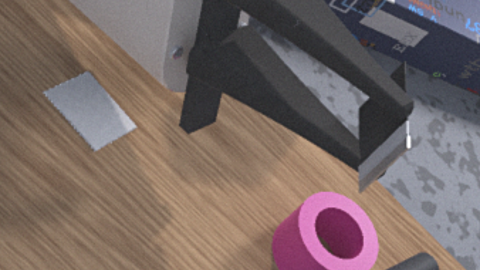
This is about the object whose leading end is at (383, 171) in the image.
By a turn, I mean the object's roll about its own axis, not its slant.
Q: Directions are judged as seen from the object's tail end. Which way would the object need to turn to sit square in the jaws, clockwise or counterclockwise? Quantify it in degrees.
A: 17.1 degrees clockwise

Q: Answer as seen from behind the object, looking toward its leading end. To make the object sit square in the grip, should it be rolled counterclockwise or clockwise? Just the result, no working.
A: Clockwise

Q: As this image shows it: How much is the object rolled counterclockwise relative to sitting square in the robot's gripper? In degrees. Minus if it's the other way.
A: -17.1

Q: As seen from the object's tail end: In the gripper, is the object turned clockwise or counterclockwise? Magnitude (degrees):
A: 17.1 degrees counterclockwise
